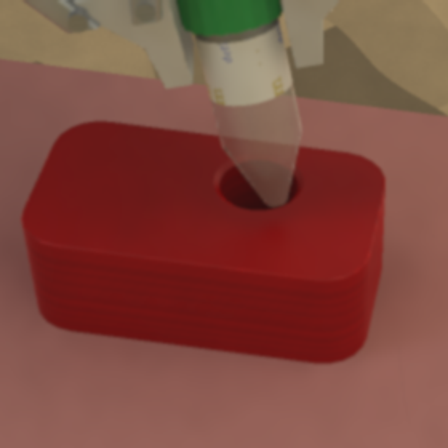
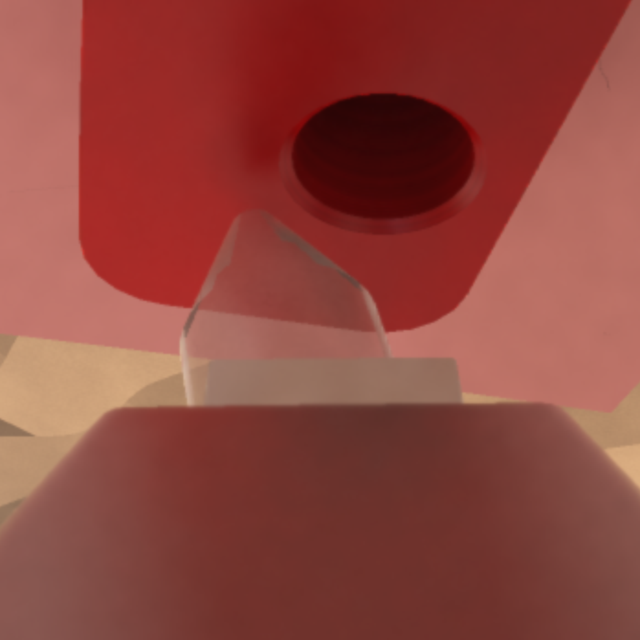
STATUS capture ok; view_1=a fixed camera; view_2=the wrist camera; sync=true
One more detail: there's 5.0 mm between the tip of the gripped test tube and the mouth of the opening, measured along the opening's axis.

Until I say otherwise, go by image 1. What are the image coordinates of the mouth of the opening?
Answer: (258, 181)

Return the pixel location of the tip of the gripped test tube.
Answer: (276, 202)

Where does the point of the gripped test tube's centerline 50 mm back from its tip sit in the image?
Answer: (232, 7)

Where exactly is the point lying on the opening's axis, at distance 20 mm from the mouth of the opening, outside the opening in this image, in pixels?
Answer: (256, 117)

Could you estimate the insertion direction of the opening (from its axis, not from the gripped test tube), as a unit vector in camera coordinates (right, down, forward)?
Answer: [-0.07, 0.65, 0.76]

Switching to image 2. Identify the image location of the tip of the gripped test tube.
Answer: (253, 226)

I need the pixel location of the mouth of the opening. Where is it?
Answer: (383, 168)

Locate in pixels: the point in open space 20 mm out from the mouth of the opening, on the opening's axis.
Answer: (383, 317)

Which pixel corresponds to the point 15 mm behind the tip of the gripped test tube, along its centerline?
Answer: (275, 319)

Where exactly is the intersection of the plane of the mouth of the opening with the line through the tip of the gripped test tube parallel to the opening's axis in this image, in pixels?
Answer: (256, 193)

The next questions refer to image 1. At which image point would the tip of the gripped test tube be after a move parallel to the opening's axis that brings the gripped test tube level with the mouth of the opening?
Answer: (277, 217)

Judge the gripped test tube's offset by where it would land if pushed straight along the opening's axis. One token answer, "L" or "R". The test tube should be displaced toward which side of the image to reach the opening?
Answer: L

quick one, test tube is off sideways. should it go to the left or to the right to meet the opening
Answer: to the left

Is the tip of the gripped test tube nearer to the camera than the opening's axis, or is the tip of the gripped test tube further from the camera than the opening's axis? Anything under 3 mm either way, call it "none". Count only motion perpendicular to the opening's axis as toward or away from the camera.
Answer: nearer

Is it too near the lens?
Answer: Yes

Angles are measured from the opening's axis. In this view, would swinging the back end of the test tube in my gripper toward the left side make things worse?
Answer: Yes

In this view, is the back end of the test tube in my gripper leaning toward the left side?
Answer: Yes

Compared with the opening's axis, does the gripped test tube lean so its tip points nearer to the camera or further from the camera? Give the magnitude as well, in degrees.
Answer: nearer, 14°

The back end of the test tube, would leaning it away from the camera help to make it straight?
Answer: No

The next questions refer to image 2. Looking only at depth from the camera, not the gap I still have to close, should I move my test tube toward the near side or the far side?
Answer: Toward the near side.

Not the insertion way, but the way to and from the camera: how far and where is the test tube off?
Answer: 5.1 mm too far from the camera

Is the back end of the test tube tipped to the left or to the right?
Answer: right

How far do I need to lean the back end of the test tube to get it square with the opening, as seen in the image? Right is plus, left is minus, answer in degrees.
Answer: -13°
